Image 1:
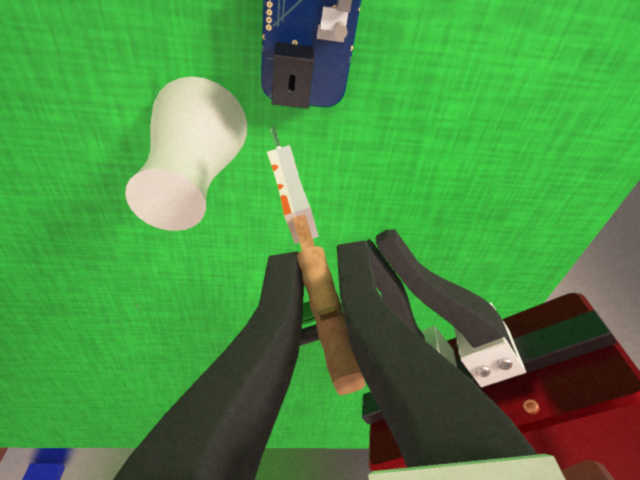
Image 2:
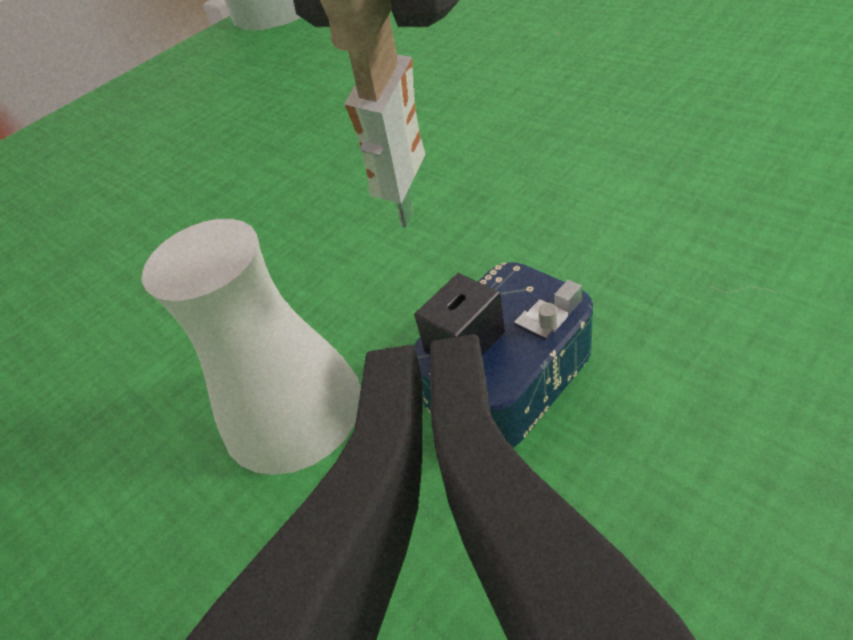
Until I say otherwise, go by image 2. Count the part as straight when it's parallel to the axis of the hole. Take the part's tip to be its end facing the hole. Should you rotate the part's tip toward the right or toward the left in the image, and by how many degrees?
Toward the right, 2°

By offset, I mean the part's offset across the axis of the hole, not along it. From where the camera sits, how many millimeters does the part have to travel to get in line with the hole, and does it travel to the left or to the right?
7 mm, to the right

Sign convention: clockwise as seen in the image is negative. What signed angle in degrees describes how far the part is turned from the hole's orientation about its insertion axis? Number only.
18

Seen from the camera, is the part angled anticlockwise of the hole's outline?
Yes

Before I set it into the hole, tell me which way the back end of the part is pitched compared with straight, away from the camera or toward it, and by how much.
Toward the camera by 17°

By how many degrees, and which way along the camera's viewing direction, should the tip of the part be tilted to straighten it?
17° toward the camera
